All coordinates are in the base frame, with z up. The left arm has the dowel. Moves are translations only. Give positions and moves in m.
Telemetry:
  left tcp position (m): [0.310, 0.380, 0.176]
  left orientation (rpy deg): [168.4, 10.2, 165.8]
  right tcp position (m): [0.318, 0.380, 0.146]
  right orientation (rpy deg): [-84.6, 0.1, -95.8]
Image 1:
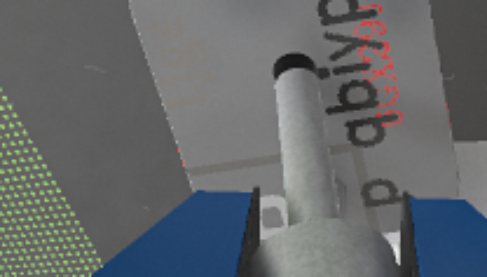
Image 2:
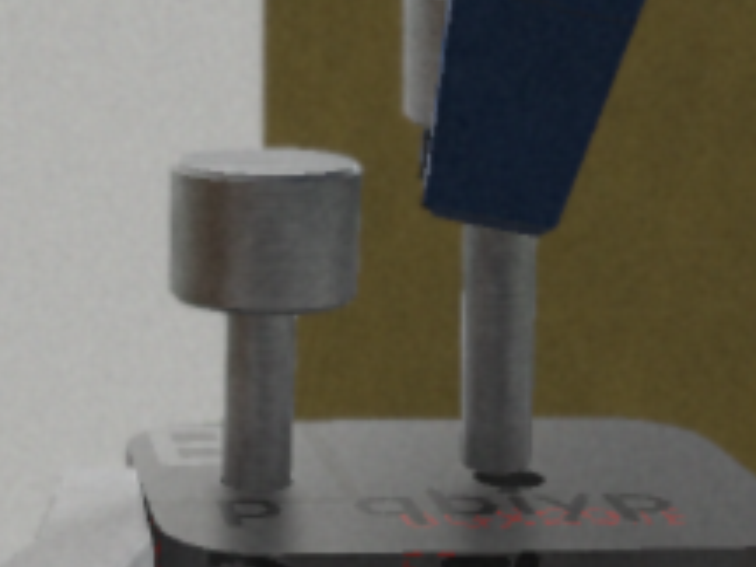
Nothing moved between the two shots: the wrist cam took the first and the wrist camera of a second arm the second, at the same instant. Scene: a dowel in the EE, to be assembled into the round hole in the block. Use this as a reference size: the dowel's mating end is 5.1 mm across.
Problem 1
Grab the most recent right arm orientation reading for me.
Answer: [-84.6, 0.1, -95.8]
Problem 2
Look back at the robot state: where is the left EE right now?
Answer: [0.310, 0.380, 0.176]
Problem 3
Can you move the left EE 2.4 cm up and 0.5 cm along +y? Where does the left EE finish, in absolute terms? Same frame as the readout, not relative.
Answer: [0.310, 0.385, 0.200]
